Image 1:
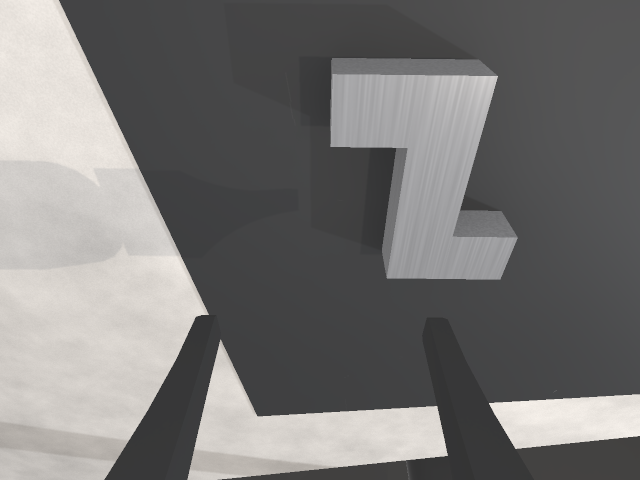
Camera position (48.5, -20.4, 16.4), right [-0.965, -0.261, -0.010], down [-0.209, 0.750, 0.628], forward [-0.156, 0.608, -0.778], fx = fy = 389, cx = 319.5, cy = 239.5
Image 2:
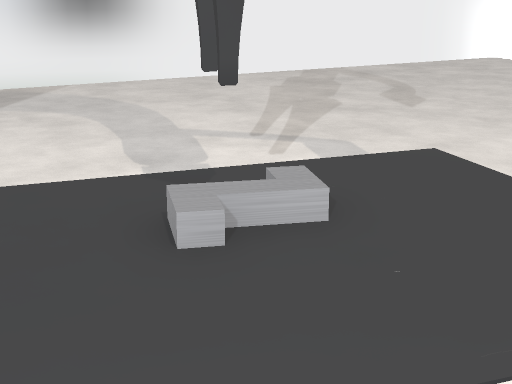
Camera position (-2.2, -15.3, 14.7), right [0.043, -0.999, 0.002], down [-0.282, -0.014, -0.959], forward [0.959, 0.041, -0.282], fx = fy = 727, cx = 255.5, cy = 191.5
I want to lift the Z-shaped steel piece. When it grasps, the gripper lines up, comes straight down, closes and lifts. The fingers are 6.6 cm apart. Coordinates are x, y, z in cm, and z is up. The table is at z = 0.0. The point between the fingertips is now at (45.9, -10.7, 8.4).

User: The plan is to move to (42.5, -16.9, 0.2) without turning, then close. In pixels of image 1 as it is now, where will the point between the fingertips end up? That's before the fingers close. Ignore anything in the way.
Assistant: (445, 83)

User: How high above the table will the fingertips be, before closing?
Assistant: 0.2 cm

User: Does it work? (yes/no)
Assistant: no

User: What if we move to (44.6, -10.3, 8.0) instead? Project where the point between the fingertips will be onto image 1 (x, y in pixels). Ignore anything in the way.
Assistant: (356, 331)

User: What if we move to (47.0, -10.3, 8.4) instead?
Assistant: (284, 327)

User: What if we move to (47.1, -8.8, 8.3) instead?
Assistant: (273, 351)
